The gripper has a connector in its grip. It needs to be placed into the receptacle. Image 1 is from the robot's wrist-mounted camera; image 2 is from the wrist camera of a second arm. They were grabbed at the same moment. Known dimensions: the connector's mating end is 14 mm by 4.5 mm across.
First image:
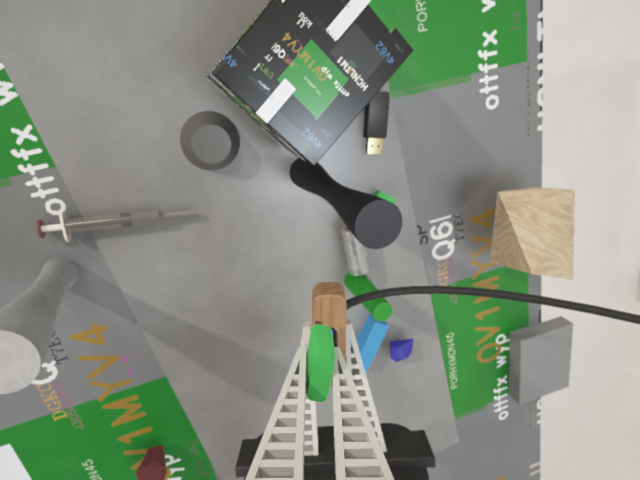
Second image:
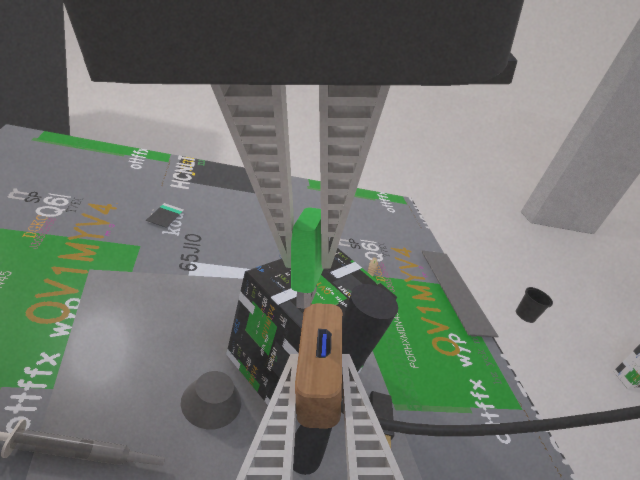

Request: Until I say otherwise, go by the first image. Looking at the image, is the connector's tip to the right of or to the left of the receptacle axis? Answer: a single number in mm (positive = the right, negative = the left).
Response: -6
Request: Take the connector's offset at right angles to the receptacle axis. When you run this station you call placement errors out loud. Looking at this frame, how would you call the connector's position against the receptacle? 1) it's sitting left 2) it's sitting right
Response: 1
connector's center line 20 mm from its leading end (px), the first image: (319,360)
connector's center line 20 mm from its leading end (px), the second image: (308,252)
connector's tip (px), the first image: (317,335)
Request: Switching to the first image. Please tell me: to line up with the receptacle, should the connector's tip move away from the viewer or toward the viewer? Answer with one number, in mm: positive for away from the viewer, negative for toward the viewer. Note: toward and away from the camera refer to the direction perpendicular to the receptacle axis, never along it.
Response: 10
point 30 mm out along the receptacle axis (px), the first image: (334,380)
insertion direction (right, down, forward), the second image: [0.00, 0.86, 0.51]
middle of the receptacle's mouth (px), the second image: (324,342)
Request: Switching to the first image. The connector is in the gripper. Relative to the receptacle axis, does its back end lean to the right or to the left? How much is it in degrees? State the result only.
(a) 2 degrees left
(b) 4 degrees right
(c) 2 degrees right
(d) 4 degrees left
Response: c
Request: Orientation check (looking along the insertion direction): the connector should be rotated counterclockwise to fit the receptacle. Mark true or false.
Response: True
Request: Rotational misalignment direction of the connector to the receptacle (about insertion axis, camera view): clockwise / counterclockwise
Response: clockwise
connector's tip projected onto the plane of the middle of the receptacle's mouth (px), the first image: (317,322)
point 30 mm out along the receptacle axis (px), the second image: (324,276)
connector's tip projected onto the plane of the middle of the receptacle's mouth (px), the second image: (308,323)
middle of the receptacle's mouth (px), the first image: (331,341)
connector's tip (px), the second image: (307,297)
